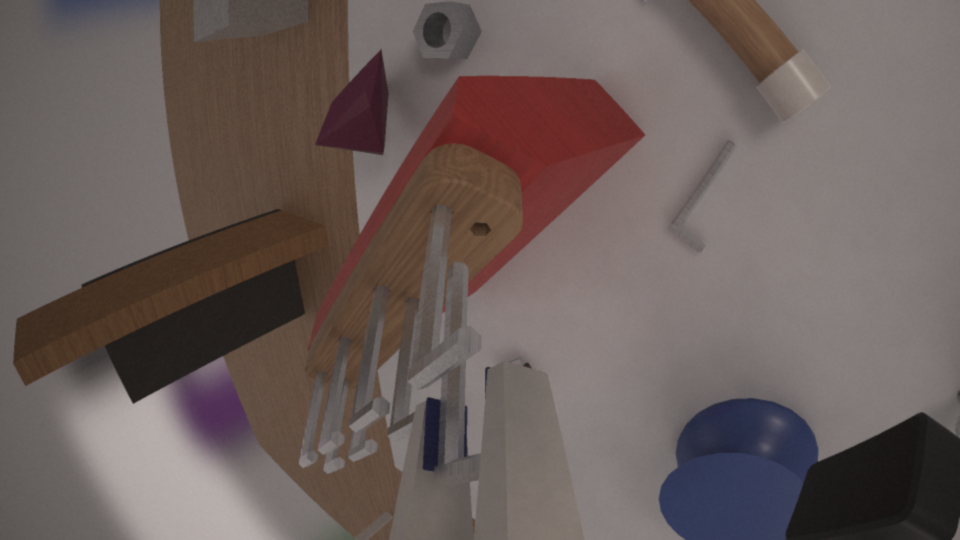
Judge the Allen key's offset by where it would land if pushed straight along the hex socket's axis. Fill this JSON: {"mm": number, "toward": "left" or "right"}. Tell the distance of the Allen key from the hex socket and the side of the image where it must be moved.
{"mm": 6.0, "toward": "right"}
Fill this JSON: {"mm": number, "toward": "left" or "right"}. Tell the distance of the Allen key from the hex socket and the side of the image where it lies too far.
{"mm": 6.0, "toward": "left"}
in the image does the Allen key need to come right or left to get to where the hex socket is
right
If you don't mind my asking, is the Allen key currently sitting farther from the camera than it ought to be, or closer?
farther
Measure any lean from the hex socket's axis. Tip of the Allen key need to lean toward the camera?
No
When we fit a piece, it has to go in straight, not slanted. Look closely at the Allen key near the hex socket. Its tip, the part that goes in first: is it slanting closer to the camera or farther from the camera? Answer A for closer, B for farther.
A
